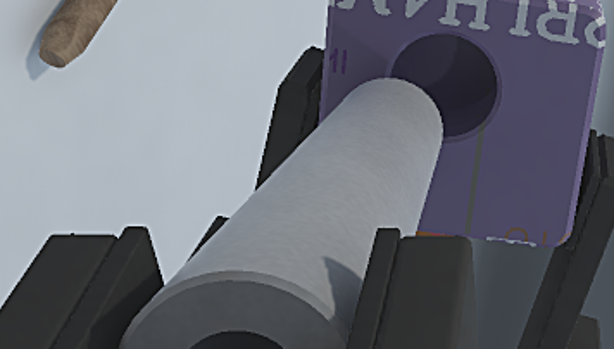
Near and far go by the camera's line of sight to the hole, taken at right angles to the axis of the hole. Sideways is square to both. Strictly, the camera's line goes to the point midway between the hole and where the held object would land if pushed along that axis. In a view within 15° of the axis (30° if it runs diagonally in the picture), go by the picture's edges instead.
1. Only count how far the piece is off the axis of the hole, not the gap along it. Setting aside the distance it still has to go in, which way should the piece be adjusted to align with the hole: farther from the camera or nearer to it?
Nearer
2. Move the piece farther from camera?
No
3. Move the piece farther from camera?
No
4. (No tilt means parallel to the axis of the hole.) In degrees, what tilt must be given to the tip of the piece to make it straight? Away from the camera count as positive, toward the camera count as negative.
-8°
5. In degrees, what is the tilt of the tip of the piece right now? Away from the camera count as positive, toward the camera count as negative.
+8°
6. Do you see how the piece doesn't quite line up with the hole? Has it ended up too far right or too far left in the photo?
It's ended up too far left.
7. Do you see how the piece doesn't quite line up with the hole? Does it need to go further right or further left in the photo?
It needs to go further right.
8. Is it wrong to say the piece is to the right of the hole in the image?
Yes
